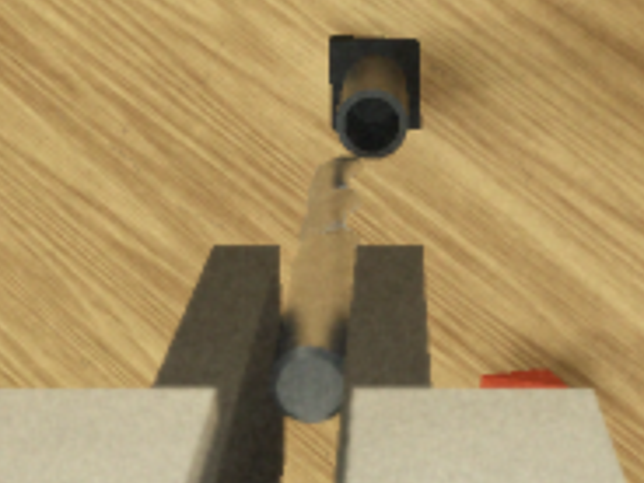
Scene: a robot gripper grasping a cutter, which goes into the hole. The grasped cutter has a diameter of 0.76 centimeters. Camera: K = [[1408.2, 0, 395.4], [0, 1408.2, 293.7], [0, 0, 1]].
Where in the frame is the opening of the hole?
(371, 124)
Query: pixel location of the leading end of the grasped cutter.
(338, 169)
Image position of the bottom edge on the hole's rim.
(372, 151)
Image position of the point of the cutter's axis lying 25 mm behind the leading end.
(333, 214)
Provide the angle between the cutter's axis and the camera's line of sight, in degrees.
13
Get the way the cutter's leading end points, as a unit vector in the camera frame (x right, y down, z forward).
[-0.01, -0.32, 0.95]
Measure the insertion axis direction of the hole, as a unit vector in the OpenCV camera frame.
[0.00, -0.32, 0.95]
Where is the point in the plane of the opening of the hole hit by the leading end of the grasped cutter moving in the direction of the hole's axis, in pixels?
(338, 169)
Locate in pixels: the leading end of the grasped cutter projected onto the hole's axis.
(371, 124)
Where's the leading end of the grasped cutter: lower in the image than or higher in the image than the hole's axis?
Lower
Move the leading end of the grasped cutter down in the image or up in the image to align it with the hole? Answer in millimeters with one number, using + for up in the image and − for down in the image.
6.7
